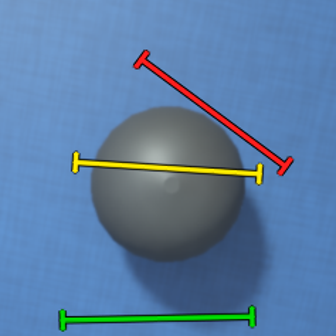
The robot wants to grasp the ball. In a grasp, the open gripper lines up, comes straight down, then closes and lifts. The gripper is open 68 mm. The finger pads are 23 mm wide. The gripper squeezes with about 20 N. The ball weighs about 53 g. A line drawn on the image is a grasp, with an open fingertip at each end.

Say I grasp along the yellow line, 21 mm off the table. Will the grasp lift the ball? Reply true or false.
true
